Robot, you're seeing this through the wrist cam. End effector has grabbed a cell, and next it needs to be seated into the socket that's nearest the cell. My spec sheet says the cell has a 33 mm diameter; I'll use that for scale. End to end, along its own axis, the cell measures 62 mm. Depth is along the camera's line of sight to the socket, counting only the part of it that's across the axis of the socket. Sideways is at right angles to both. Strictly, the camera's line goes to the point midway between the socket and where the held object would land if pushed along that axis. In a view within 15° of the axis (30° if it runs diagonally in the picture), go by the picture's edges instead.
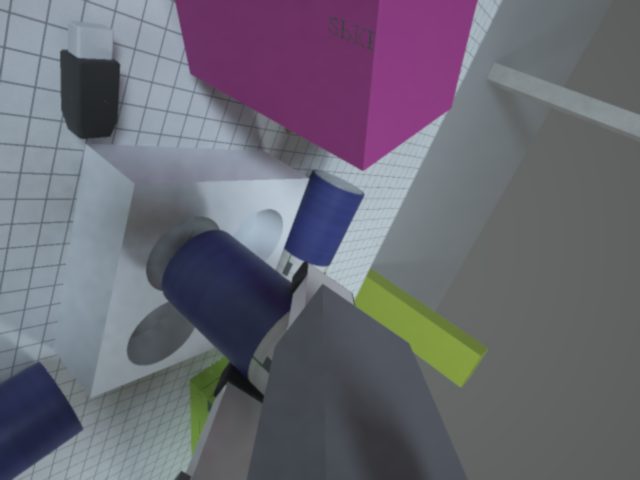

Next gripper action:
It's lined up and straight, so push it straight in.
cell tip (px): [200, 267]
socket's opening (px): [186, 254]
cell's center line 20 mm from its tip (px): [234, 297]
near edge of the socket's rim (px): [162, 234]
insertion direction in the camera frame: [-0.73, -0.50, 0.46]
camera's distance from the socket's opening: 18.4 cm
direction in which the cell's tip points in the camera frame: [-0.73, -0.51, 0.46]
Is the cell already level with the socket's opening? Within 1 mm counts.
no
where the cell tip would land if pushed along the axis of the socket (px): [186, 254]
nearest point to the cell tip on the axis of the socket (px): [200, 267]
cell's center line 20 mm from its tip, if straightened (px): [234, 297]
